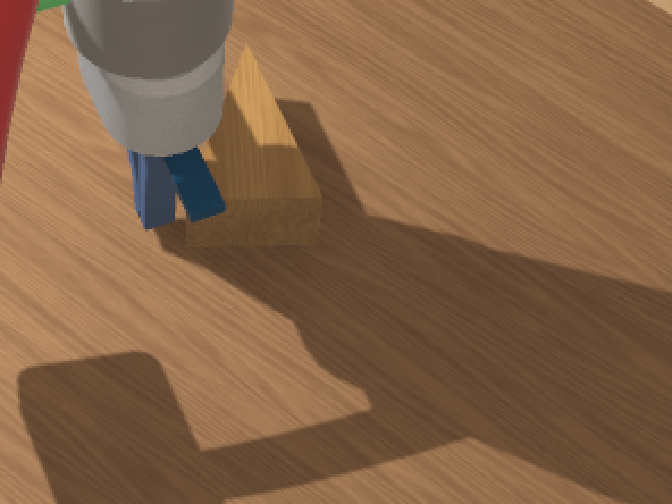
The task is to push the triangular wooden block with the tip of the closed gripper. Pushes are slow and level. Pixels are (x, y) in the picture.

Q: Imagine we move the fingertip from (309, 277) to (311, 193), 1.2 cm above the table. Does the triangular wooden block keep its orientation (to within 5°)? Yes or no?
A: No
